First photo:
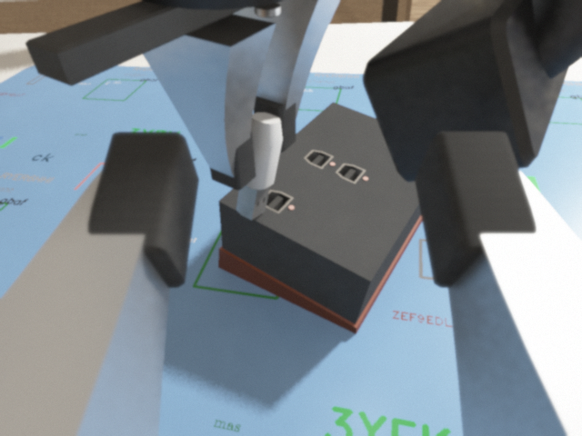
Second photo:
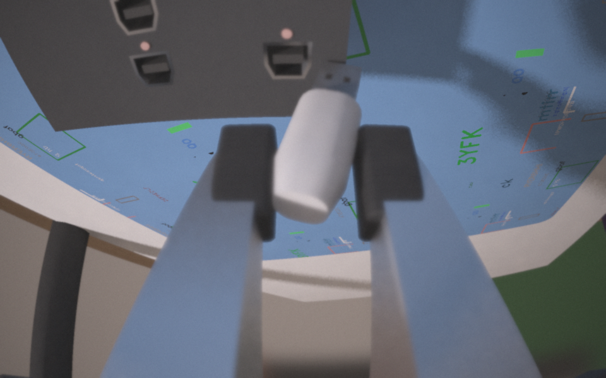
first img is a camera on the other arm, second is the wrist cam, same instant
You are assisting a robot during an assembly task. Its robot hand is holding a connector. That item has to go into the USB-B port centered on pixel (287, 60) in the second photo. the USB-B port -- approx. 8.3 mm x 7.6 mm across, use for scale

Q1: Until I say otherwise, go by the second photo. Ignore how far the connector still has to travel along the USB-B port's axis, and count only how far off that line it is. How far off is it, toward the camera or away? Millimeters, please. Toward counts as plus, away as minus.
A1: -3.9 mm
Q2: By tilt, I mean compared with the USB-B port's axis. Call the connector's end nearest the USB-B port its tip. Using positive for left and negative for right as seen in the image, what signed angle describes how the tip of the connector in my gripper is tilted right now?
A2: -14.9°
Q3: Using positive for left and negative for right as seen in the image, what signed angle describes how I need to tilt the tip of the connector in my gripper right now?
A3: 14.9°
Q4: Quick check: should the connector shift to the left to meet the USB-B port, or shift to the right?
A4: It should shift to the left.
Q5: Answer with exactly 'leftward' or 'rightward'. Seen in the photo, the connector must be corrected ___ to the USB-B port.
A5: leftward
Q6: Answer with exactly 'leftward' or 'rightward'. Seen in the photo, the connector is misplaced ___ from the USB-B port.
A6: rightward
